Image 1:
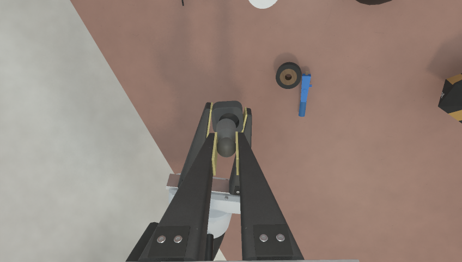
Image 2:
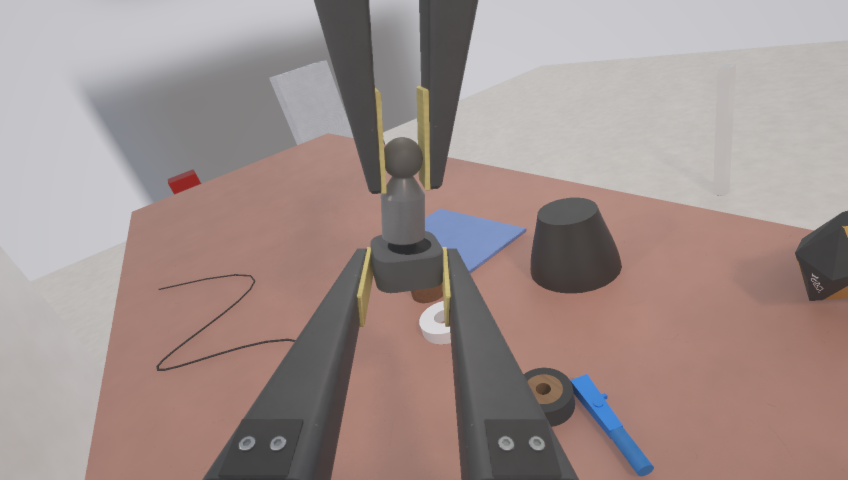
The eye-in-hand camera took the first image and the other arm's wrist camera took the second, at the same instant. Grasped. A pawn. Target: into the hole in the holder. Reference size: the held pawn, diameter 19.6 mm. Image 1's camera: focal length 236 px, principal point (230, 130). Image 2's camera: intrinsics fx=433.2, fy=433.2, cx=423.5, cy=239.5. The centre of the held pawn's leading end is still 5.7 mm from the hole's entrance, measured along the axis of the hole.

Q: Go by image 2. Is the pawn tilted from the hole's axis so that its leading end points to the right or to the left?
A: left
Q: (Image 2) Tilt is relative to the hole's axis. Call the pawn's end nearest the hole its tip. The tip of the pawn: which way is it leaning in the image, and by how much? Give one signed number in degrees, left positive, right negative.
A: 2°
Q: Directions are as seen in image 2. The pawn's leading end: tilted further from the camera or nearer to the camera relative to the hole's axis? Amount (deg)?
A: 0 deg
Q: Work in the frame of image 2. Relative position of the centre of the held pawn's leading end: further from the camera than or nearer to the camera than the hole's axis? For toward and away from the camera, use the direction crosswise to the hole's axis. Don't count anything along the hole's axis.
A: nearer
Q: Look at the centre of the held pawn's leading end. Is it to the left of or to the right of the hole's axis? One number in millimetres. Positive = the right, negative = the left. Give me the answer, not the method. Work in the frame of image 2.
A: -2.6
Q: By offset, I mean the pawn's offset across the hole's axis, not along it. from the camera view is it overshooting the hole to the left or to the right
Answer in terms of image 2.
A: to the left
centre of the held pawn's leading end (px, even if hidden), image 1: (226, 126)
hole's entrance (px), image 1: (229, 122)
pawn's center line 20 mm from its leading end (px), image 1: (226, 137)
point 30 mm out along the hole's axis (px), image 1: (228, 137)
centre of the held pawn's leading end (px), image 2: (403, 236)
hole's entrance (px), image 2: (409, 245)
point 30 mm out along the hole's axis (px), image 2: (407, 183)
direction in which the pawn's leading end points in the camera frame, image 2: [-0.01, 0.91, 0.41]
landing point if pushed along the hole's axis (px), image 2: (404, 247)
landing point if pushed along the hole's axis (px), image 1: (226, 124)
